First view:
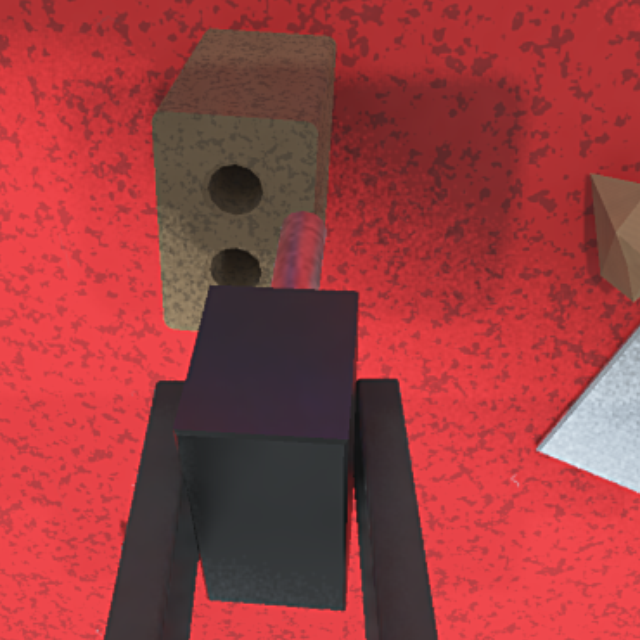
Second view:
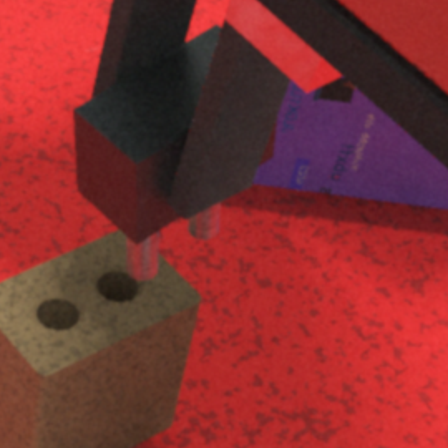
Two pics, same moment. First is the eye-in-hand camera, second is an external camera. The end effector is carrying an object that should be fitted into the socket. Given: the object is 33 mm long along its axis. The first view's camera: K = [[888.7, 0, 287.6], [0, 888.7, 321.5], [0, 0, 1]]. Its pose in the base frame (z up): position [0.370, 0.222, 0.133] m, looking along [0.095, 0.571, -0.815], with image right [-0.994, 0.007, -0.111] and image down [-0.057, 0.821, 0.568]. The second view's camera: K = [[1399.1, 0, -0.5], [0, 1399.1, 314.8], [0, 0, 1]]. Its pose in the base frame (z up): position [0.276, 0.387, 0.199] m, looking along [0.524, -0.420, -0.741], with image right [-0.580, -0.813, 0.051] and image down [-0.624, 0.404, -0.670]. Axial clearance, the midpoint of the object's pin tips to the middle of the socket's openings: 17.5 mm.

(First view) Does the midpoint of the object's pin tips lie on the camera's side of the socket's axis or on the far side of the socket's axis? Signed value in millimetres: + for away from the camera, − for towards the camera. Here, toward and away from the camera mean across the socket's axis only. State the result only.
-8

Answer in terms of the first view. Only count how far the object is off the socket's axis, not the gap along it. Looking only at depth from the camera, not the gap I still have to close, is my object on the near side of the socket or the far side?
It's on the near side.

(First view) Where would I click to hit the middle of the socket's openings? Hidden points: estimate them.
[234, 234]

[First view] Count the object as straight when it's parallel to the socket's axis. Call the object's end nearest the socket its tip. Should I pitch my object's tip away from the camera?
Yes.

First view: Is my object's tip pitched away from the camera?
No.

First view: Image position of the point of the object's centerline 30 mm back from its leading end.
[272, 502]

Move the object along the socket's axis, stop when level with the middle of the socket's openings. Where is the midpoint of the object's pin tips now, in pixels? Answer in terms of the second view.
[157, 325]

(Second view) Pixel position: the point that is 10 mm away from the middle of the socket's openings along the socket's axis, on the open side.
[94, 253]

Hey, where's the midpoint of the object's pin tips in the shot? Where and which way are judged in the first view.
[305, 272]

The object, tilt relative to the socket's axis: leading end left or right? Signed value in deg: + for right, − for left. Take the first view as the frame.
-2

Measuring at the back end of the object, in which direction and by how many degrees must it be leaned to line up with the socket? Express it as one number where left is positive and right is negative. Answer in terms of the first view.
+2°

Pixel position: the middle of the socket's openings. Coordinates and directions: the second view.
[88, 297]

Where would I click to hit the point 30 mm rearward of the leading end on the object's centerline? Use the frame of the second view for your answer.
[177, 105]

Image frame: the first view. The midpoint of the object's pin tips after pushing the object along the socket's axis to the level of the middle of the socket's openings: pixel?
[318, 199]

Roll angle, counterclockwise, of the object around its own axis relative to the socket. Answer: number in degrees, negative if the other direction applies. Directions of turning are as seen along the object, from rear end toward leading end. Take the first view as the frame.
3

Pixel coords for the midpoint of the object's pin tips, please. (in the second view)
[173, 248]

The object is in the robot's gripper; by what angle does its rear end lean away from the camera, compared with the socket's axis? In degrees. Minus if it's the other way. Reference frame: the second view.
-7

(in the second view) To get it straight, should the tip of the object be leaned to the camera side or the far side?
Lean it 7° to the camera side.

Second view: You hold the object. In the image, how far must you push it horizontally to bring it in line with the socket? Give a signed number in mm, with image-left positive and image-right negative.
+12 mm

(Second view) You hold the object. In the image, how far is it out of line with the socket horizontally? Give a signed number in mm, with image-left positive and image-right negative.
-12 mm
